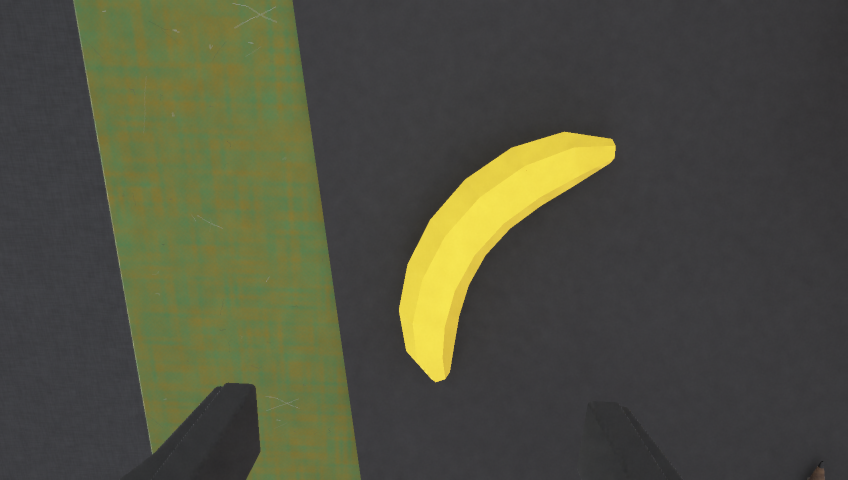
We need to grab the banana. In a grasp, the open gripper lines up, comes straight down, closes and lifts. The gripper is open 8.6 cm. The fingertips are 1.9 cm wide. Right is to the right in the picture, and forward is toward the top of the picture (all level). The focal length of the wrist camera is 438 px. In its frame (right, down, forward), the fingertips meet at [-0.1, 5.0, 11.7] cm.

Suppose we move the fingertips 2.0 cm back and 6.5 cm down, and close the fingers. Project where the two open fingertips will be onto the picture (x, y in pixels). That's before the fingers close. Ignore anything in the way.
[323, 356] and [527, 366]

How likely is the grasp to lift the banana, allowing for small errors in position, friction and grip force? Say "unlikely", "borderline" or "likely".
borderline
